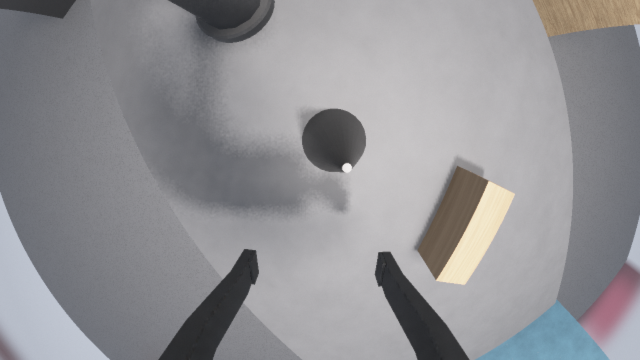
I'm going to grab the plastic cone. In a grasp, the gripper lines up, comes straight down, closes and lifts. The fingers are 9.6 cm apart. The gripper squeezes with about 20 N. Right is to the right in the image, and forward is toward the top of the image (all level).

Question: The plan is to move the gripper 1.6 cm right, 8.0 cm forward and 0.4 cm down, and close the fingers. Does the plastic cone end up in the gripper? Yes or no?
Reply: Yes

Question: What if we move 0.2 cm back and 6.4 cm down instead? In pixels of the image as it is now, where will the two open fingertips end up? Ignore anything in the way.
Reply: [271, 227] and [363, 229]

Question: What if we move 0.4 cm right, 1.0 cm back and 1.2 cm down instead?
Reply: [266, 263] and [376, 264]
